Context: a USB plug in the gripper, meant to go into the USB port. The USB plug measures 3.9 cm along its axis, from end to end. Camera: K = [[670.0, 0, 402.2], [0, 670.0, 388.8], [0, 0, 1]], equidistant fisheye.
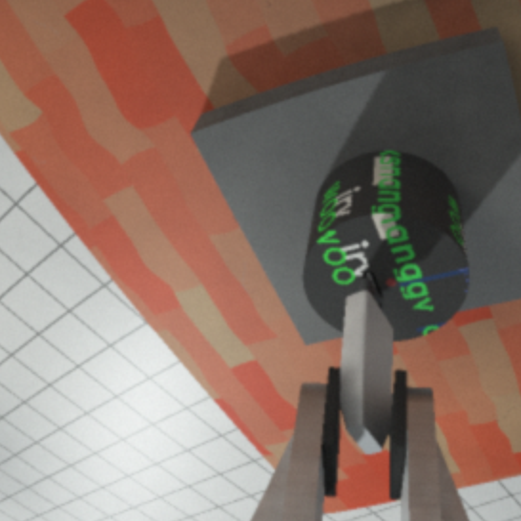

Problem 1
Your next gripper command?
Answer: Twist the USB plug 8° clockwise, as seen from its back end. Then guide it straight in.

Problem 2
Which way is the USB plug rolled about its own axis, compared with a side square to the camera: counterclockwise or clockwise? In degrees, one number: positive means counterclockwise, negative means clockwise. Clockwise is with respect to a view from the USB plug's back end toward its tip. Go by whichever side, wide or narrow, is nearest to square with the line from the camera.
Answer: 28

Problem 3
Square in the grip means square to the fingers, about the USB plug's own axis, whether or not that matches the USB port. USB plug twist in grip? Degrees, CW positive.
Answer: -28°

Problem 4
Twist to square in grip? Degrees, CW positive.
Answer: +28°

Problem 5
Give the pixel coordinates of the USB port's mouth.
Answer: (372, 286)

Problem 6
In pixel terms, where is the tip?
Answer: (371, 291)

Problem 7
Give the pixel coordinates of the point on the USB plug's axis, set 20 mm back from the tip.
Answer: (368, 359)

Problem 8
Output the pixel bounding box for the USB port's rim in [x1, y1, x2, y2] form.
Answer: [361, 270, 382, 301]

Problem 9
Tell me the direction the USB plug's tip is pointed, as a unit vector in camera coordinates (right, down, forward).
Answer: [0.00, -0.75, 0.66]

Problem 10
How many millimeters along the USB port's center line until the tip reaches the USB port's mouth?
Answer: 1.7 mm

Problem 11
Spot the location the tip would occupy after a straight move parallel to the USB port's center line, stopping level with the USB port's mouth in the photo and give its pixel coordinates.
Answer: (371, 286)

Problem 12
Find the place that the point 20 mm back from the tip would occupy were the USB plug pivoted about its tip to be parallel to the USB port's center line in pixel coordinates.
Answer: (368, 359)
